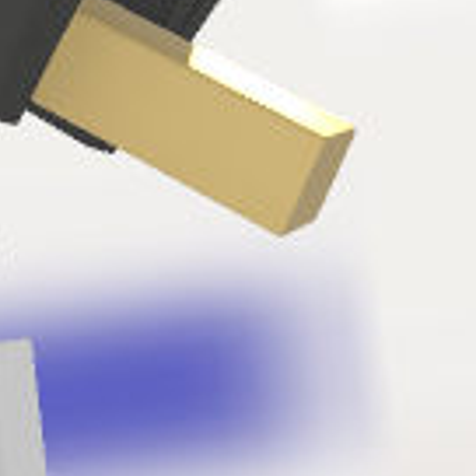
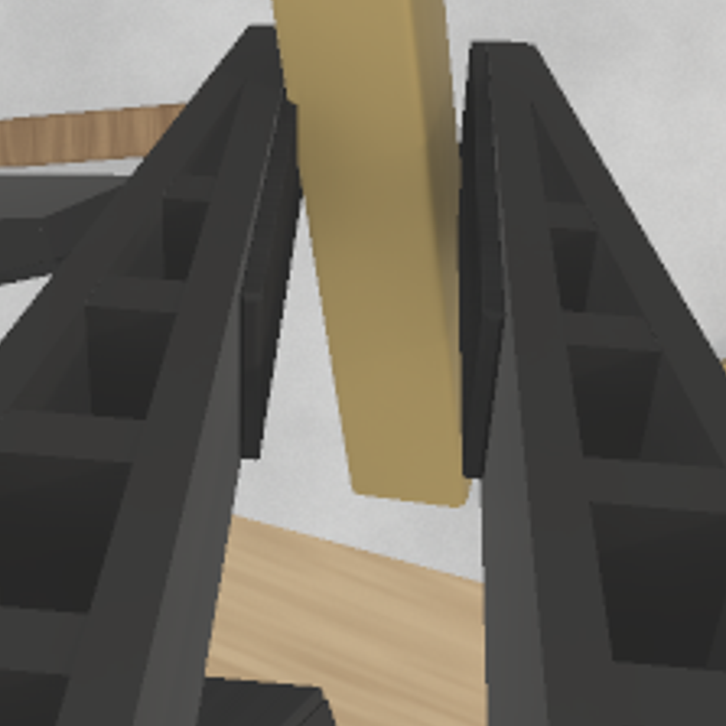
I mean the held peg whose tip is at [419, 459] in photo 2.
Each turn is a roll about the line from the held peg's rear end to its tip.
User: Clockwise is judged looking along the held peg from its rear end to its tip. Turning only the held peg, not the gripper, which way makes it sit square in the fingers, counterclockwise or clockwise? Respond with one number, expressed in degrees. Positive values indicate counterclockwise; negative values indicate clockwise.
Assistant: 13
